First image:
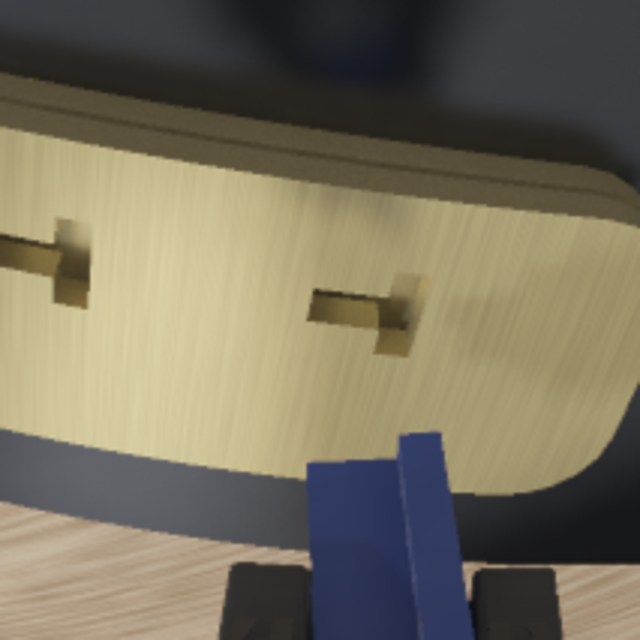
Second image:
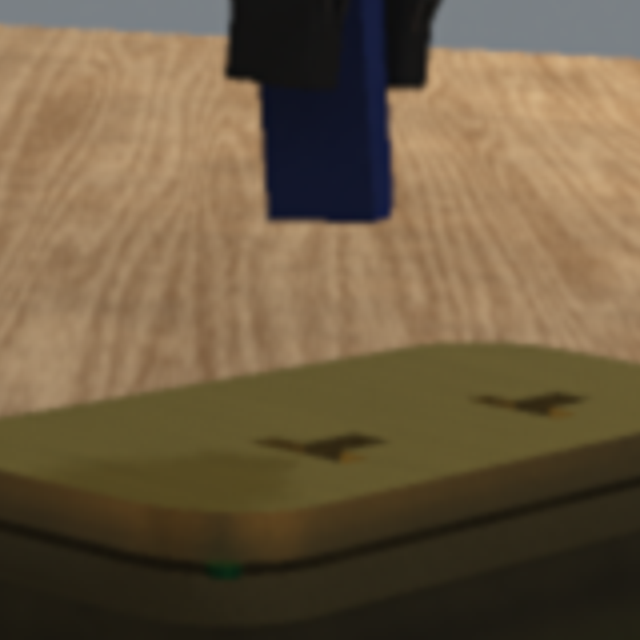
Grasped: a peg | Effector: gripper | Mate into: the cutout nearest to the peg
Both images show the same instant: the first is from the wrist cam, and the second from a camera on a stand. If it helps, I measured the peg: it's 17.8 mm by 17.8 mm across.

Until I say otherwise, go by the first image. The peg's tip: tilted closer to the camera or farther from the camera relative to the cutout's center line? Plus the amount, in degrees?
Closer, 6 degrees

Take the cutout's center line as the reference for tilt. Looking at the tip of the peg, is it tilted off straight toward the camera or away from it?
Toward

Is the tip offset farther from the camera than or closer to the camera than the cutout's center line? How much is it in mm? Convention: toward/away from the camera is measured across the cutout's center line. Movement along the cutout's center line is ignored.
Closer, 0.1 mm

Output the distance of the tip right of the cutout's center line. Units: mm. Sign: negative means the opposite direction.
-0.2

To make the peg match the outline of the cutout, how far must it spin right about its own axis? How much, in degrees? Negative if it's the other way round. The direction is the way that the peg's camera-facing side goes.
11

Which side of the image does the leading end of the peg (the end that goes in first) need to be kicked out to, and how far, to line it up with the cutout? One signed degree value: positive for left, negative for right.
-2°

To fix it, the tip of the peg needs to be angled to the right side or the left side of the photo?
It needs to be angled to the right side.
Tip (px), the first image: (372, 472)
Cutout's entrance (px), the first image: (365, 312)
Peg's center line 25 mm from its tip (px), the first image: (388, 630)
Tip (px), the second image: (348, 214)
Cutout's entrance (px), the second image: (334, 445)
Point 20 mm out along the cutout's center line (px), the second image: (341, 314)
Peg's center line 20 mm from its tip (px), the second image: (340, 79)
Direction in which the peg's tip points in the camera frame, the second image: [0.06, 0.97, 0.23]
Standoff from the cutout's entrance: 35.0 mm
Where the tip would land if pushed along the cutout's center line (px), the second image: (335, 444)
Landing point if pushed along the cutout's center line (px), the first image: (364, 311)
